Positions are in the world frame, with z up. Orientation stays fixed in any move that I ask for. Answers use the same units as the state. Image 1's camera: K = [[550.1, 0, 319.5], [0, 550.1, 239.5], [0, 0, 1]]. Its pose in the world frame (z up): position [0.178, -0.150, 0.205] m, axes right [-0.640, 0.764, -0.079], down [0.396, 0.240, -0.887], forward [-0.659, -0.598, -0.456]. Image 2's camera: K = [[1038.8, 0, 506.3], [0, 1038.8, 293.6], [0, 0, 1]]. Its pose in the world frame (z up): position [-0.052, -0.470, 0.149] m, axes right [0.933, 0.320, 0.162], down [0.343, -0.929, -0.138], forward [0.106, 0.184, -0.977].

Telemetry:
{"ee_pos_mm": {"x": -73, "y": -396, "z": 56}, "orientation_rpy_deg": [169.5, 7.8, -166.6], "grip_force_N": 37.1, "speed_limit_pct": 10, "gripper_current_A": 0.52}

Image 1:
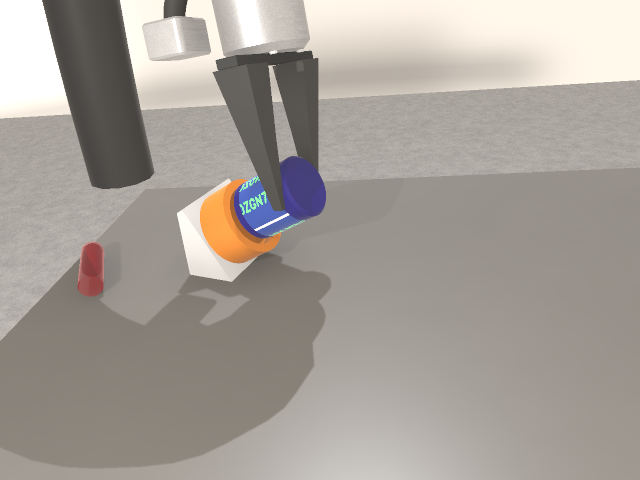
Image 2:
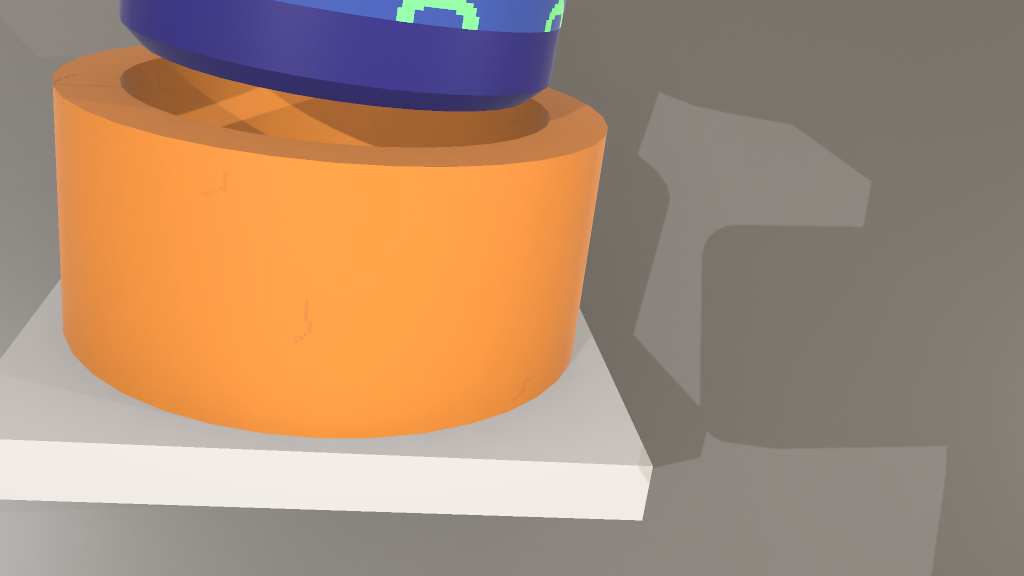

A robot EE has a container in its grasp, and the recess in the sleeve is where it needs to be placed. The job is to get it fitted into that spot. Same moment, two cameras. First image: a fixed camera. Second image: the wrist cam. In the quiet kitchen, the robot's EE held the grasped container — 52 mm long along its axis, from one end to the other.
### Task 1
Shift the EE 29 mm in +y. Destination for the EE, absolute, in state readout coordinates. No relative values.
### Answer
{"x": -73, "y": -367, "z": 56}
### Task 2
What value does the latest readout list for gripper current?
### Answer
0.52 A
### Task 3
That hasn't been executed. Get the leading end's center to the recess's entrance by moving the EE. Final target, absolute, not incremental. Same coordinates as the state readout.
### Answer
{"x": -72, "y": -398, "z": 53}
